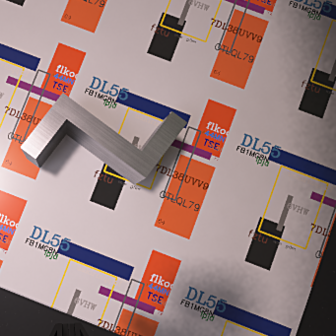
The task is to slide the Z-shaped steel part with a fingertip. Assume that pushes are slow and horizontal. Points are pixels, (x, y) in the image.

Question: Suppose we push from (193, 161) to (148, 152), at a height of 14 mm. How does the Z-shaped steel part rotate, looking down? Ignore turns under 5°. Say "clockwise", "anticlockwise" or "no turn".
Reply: no turn
